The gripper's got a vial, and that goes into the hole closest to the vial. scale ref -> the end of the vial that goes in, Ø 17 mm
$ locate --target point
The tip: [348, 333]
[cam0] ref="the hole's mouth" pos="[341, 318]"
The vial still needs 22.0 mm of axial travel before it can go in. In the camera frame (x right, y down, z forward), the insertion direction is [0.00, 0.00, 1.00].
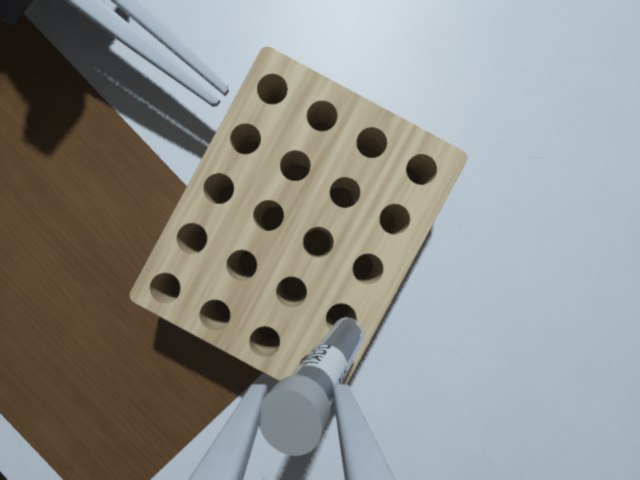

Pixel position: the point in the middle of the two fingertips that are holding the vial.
[299, 391]
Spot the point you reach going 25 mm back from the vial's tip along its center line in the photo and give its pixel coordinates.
[337, 349]
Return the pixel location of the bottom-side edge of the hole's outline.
[341, 334]
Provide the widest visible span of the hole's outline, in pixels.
31 px
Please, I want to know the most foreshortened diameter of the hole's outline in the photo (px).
31 px
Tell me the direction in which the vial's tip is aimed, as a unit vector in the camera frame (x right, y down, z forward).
[0.30, -0.08, 0.95]
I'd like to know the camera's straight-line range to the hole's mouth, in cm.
22.0 cm
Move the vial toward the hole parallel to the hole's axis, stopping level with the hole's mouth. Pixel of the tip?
[344, 324]
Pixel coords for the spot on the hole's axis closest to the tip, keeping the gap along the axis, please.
[344, 327]
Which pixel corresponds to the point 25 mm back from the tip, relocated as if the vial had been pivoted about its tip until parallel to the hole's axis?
[354, 346]
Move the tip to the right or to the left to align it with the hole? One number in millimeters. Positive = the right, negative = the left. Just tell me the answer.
-2.0
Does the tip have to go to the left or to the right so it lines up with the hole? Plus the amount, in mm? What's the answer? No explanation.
Left, 2.0 mm
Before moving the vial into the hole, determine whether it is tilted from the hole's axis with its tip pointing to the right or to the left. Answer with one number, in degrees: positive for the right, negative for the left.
17
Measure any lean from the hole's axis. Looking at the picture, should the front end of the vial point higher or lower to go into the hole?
lower
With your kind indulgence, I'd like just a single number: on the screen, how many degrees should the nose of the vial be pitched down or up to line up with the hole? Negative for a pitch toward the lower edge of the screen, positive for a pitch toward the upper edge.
-5°
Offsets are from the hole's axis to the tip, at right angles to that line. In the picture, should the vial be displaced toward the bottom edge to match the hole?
No
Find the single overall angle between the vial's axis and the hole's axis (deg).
18°
